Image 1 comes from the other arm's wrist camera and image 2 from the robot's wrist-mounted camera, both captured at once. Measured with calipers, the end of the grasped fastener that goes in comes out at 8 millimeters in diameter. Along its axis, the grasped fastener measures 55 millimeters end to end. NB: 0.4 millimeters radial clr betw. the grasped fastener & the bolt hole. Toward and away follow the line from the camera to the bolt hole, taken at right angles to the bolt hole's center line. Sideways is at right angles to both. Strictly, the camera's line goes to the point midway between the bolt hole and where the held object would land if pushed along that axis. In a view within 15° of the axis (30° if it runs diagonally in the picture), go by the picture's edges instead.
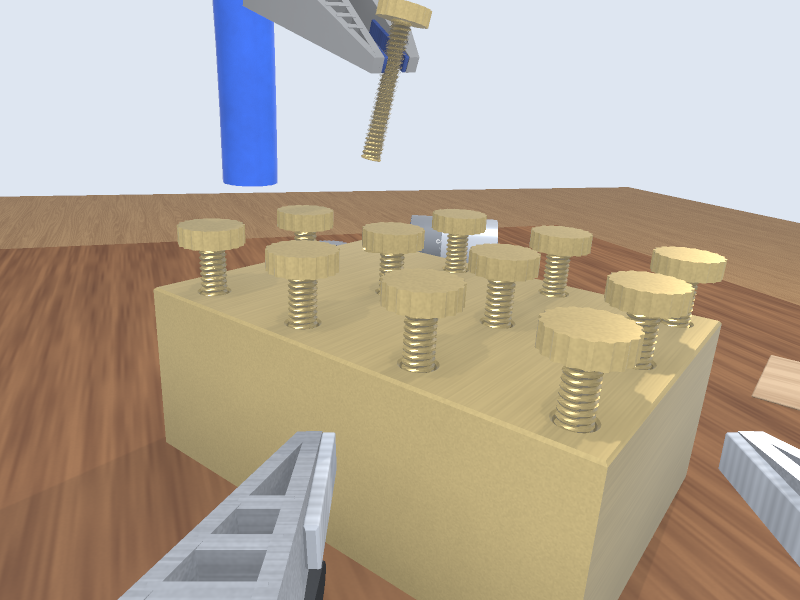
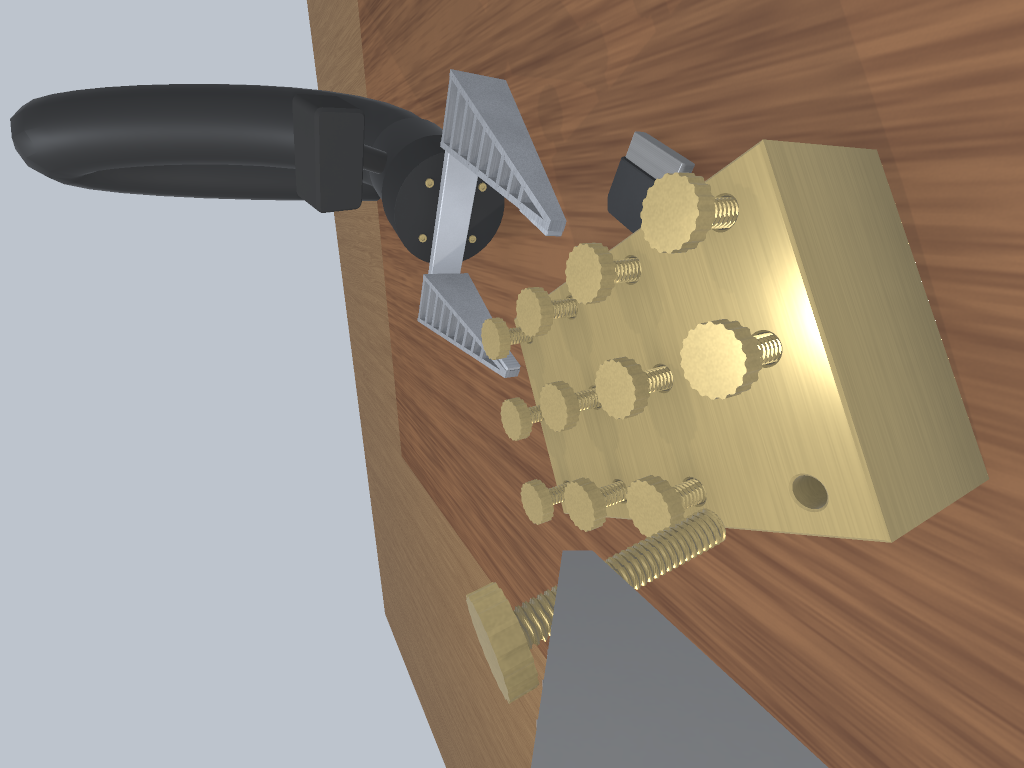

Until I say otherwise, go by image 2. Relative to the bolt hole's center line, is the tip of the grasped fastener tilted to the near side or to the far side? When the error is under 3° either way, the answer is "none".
near side

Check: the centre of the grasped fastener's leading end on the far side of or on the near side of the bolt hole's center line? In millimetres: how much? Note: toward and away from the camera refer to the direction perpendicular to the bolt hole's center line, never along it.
near side, 2.1 mm

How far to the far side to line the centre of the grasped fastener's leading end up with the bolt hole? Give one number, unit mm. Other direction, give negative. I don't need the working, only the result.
+2.1

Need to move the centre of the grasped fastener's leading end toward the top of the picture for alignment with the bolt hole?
no

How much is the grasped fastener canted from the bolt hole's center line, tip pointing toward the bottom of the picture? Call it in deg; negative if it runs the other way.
-3

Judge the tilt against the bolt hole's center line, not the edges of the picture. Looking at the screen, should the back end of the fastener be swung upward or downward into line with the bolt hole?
upward
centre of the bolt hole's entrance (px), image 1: x=374, y=249
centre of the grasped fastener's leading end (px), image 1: x=370, y=159
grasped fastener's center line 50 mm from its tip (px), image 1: x=402, y=18
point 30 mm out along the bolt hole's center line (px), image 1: x=377, y=174
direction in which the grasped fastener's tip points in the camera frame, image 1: [-0.24, 0.92, 0.31]
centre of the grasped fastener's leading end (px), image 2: x=713, y=524
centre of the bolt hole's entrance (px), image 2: x=807, y=492
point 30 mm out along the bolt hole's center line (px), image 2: x=730, y=530
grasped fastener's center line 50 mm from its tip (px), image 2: x=509, y=634
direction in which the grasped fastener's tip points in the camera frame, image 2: [0.89, -0.31, 0.33]
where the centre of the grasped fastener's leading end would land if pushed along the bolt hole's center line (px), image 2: x=808, y=480
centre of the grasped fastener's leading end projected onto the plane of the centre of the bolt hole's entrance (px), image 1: x=367, y=250

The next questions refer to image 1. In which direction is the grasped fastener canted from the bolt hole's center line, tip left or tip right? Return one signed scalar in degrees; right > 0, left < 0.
-11
